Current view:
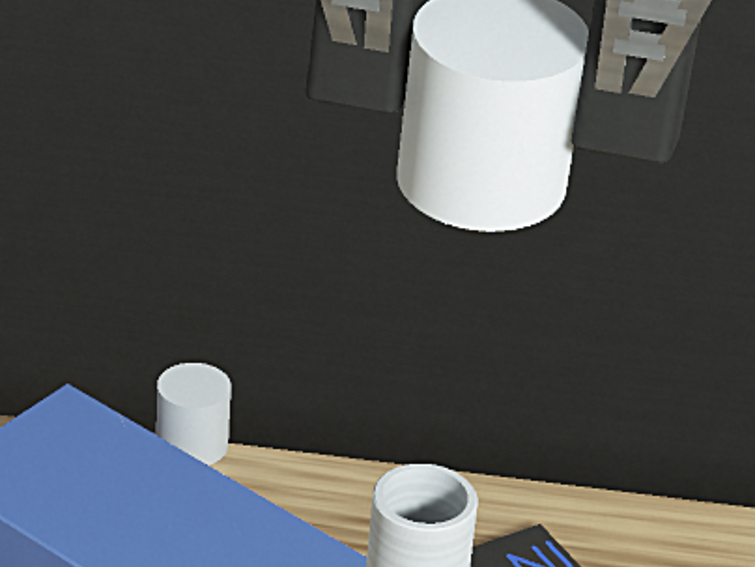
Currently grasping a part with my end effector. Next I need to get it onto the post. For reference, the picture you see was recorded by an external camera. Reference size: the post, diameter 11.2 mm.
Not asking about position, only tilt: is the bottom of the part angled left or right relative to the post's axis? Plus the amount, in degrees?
left, 1°
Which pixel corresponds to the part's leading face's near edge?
(475, 232)
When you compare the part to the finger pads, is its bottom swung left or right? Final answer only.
left
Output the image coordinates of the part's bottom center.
(480, 182)
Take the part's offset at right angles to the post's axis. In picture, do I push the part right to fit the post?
No
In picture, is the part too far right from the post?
Yes
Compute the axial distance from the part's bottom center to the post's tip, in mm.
40.7 mm
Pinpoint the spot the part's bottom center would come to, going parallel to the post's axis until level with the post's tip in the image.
(445, 499)
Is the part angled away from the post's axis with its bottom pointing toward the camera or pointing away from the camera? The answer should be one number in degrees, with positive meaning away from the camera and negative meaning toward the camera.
2
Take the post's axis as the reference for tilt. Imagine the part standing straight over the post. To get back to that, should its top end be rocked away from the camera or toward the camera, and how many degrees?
Away from the camera, 2 degrees.
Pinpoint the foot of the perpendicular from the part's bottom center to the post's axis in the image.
(458, 179)
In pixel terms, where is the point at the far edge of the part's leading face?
(485, 134)
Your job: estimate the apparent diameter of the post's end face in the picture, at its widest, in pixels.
105 px
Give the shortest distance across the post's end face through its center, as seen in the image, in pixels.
66 px
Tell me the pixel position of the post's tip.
(425, 495)
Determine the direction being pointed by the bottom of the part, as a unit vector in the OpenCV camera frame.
[0.00, 0.76, 0.65]
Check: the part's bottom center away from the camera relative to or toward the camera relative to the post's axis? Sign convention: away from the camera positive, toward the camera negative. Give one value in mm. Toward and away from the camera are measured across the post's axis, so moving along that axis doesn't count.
-0.2
